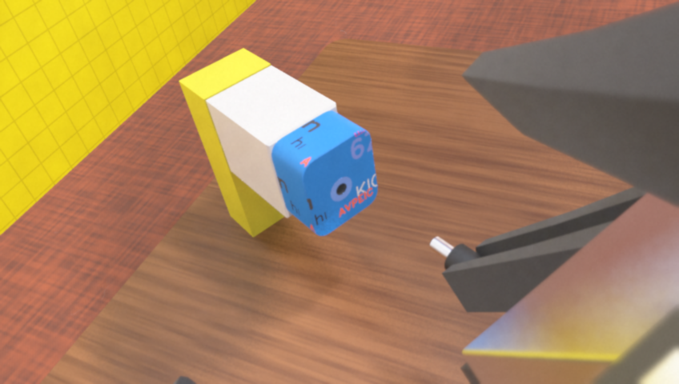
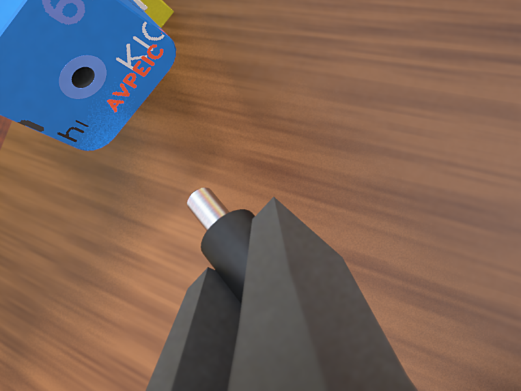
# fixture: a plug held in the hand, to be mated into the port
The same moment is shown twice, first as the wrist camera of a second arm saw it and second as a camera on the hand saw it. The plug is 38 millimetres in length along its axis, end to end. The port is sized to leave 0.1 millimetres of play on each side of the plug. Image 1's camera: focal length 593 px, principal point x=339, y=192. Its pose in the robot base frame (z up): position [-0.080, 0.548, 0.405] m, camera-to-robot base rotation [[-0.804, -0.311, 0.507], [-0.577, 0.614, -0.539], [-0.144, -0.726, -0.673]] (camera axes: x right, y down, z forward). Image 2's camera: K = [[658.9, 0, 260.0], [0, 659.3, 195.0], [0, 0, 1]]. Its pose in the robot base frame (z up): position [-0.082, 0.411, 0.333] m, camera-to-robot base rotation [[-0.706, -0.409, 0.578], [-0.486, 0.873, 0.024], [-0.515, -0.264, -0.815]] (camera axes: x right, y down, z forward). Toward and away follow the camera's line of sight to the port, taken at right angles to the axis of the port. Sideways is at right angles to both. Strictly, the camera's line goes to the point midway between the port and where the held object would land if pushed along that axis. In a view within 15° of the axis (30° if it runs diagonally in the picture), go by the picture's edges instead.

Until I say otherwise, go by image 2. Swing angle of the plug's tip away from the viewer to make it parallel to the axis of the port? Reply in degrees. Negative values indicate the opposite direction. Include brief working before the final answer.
Tip at x=197, y=196
10 mm back along its center line: x=225, y=230
If it were straight, that would be at x=225, y=230
The difference has a component of 0.0 px toward the viewer
At about 3.02 px/mm, that's 0.0 / 3.02 = 0.0 mm
Its rear end leans asin(0.0 / 10) = 0° that way
Final answer: 0

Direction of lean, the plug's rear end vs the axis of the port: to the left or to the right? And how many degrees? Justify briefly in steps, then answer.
Tip at x=197, y=196
10 mm back along its center line: x=225, y=230
If it were straight, that would be at x=225, y=230
The difference has a component of 0.0 px to the right
At about 5.53 px/mm, that's 0.0 / 5.53 = 0.0 mm
Its rear end leans asin(0.0 / 10) = 0° that way
Final answer: 0°

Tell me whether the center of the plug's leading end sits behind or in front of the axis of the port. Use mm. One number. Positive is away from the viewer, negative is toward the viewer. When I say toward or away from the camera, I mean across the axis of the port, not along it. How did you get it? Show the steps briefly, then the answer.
Image 2: tip at x=197, y=196, port at x=83, y=77
Image 1: tip at x=433, y=241, port at x=341, y=189
Let g be the gap along the axis, d the offset away from image 2's camera, and s the offset to the right in image 2
s ≈ 3.1 mm
In image 2 it looks 29.7 mm out along the axis: 0.63 g + 0.77 d - 0.01 s = 29.7
In image 1 it looks -4.0 mm across the axis (down is positive): 0.75 d - 0.66 s = -4.0
Solving: g = 50.4 mm, d = -2.6 mm
Final answer: -2.6
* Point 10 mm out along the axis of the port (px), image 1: x=356, y=200
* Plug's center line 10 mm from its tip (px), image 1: x=453, y=255
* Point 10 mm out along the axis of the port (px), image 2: x=101, y=100
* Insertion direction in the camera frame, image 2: [-0.56, -0.62, 0.55]
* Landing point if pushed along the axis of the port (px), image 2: x=88, y=62
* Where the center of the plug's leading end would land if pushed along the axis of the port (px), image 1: x=347, y=182
